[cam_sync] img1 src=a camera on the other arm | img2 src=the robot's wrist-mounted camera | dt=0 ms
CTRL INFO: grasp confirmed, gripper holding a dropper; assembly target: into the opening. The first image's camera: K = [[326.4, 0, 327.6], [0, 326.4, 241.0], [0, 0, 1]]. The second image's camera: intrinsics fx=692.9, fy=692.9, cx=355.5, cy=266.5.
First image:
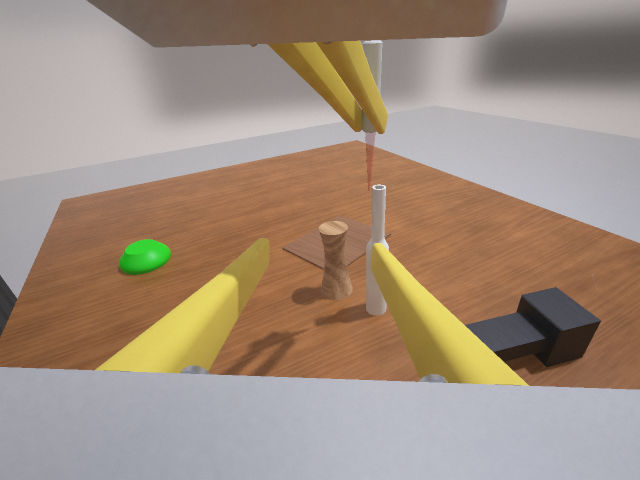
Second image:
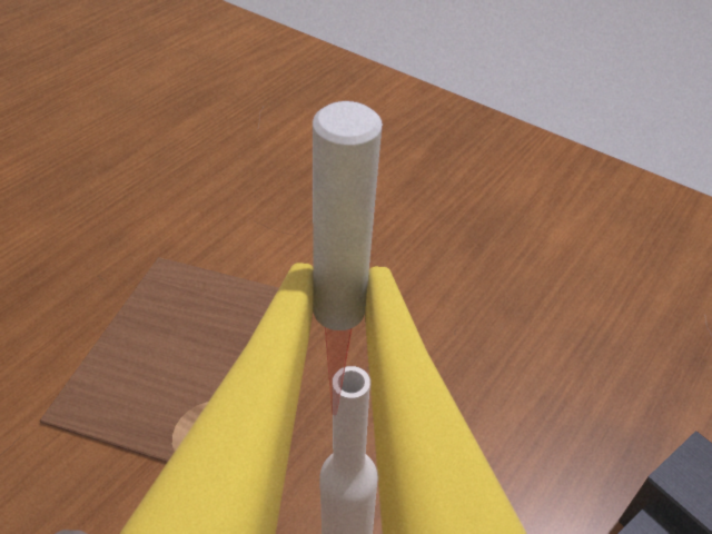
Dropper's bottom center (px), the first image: (369, 190)
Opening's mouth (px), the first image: (379, 187)
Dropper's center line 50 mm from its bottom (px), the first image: (370, 125)
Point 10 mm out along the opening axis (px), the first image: (379, 175)
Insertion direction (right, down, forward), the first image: [0.06, 0.85, 0.52]
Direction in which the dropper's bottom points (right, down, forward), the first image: [0.05, 0.83, 0.55]
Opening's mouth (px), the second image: (351, 381)
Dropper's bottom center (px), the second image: (334, 413)
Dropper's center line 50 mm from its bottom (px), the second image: (339, 303)
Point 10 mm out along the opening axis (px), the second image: (351, 362)
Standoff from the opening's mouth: 1.6 mm
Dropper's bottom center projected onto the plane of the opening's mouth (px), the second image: (334, 416)
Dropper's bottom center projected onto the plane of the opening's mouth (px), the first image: (368, 191)
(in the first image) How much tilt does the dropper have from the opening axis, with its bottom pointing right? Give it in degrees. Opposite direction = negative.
-1
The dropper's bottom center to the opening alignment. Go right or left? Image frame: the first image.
Right
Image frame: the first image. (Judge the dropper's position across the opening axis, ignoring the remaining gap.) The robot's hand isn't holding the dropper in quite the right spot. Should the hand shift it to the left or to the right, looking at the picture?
It should shift it to the right.
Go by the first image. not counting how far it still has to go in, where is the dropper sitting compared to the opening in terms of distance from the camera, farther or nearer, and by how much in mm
nearer, 9.9 mm
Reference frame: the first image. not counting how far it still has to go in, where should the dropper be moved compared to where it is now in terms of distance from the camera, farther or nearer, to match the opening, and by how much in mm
farther, 9.9 mm
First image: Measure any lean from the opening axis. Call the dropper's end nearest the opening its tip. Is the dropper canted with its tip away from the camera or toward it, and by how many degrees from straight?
Tip away from the camera, 2°
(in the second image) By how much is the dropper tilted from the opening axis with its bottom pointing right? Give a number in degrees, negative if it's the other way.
-1
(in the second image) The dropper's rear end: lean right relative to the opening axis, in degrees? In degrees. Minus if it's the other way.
1
